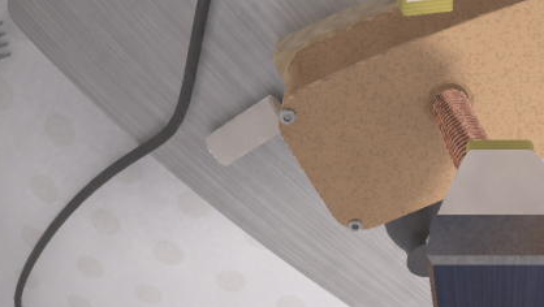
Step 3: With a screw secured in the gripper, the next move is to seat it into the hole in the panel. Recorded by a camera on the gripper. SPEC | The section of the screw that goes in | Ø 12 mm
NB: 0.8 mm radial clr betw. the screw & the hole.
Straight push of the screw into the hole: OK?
Yes. It's lined up and straight, so guide it straight in.
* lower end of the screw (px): [449, 104]
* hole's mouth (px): [449, 103]
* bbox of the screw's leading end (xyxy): [432, 88, 466, 120]
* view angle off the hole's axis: 29°
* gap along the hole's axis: 1 mm
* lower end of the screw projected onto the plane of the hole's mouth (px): [448, 103]
